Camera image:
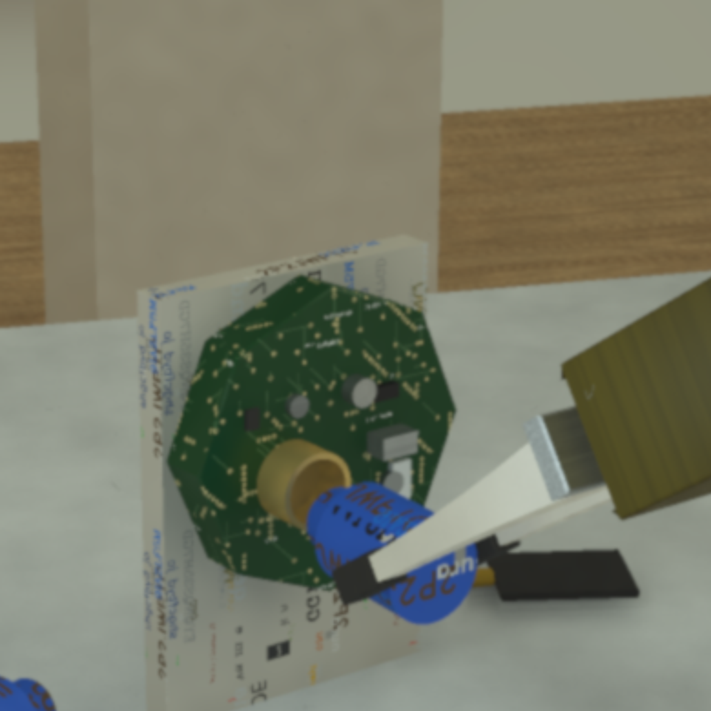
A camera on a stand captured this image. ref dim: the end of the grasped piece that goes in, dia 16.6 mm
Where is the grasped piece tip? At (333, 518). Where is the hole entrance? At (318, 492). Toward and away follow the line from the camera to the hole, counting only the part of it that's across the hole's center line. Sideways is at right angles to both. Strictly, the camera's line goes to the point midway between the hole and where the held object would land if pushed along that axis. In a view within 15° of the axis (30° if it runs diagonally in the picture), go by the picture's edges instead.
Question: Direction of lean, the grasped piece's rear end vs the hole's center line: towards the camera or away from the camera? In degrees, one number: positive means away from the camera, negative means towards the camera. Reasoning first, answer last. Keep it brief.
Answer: Leading end at (333, 518)
30 mm back along its center line: (405, 557)
If it were straight, that would be at (409, 556)
The difference has a component of 2.9 px towards the camera
At about 3.02 px/mm, that's 2.9 / 3.02 = 1.0 mm
Its rear end leans asin(1.0 / 30) = 2° that way, so its leading end points away from the camera
Final answer: -2
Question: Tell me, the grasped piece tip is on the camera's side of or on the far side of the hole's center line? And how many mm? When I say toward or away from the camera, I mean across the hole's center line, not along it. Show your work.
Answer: Leading end at (333, 518), hole at (318, 492)
Gap along the axis ≈ 4.3 mm
Pushed straight in, it lands at (322, 512)
Its miss has a component of 13.1 px away from the camera
Scale that way ≈ 3.0 px/mm
Offset = 13.1 / 3.0 = 4.4 mm
Final answer: 4.4 mm to the far side
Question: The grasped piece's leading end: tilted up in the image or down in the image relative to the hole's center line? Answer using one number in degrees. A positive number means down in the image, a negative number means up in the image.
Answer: -1
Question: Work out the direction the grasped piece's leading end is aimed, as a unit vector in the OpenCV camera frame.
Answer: [-0.52, -0.30, 0.80]
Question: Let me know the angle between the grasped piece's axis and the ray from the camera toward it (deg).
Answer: 41
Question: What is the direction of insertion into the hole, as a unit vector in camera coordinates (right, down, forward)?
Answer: [-0.56, -0.29, 0.78]
